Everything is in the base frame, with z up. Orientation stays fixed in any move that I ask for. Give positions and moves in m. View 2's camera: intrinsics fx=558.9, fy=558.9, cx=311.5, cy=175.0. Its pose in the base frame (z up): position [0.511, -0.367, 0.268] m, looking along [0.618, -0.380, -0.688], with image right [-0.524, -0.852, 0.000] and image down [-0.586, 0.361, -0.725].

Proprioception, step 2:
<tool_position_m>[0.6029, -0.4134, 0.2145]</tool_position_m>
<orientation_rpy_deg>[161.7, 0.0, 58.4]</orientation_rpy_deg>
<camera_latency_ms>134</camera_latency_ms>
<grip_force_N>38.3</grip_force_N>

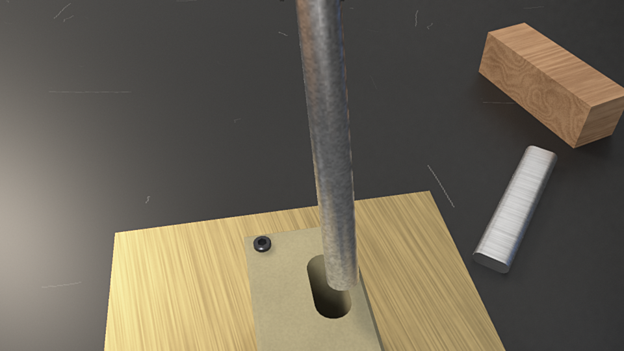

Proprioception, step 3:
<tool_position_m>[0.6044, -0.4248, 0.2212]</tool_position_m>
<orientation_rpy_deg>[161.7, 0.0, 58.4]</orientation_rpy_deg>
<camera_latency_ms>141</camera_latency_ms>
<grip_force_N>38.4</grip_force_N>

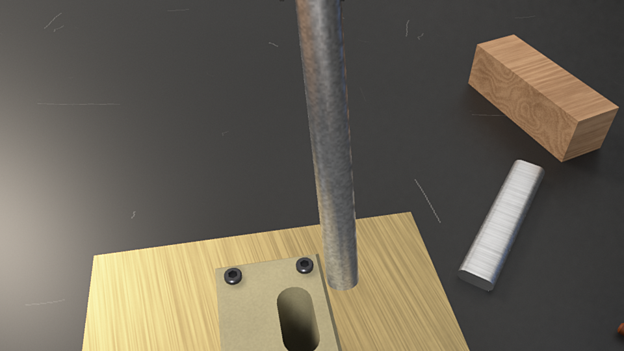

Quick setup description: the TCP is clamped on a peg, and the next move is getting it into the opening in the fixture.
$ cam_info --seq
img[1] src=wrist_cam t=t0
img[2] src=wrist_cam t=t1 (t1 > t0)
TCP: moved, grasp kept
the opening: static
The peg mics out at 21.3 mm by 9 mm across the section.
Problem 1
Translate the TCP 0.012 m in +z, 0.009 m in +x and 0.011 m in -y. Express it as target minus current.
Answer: [0.0090, -0.0110, 0.0120]
